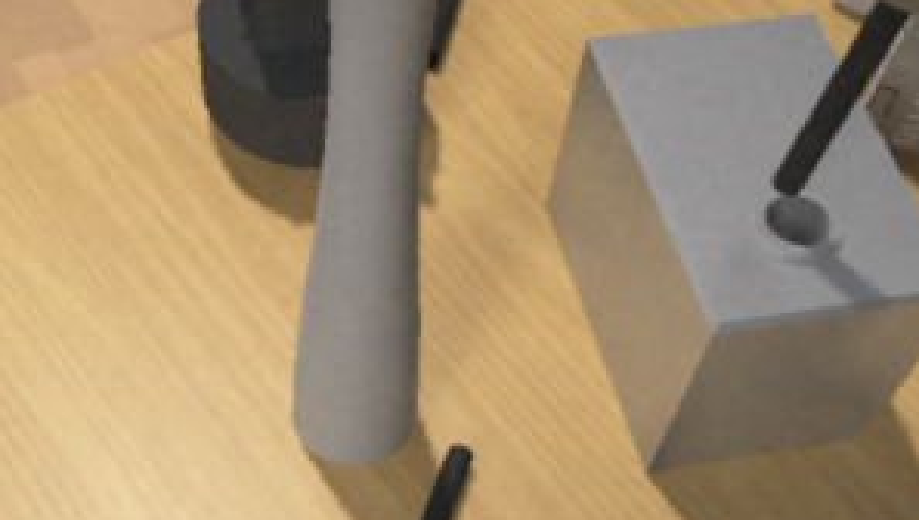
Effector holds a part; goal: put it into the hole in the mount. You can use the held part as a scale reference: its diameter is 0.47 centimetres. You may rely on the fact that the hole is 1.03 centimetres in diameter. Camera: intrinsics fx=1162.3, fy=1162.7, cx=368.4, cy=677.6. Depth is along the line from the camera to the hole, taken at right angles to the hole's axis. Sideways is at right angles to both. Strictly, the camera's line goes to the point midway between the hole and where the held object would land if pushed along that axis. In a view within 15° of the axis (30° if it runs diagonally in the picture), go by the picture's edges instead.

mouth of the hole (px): (798, 219)
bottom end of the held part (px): (786, 184)
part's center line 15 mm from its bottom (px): (836, 102)
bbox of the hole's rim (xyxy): [765, 195, 831, 245]
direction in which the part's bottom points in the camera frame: [-0.14, 0.38, 0.92]
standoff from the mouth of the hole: 4 mm
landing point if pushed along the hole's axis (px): (775, 206)
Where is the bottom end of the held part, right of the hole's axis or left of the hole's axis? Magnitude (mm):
4 mm left
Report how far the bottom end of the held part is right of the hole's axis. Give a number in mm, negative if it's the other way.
-4
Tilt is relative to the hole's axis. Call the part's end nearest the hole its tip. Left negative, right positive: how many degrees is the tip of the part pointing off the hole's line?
-5°
